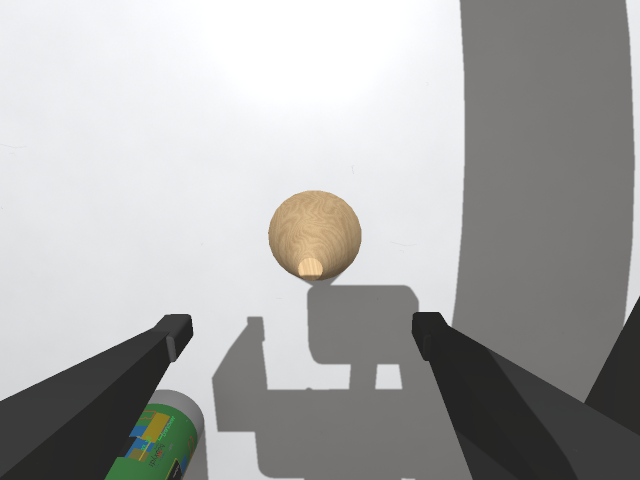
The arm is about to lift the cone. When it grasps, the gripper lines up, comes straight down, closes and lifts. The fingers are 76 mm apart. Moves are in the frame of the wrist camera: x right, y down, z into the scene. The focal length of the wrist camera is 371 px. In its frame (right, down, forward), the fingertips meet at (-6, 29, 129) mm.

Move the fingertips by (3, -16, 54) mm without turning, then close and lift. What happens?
It's held firmly, and lifts cleanly.

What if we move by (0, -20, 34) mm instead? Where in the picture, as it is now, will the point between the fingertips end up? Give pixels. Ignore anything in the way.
(305, 261)

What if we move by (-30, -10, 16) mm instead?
(226, 288)

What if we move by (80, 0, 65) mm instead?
(461, 296)

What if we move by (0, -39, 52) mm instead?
(306, 220)

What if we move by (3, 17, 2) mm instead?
(309, 372)

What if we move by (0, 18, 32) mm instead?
(305, 350)

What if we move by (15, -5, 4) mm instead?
(343, 306)
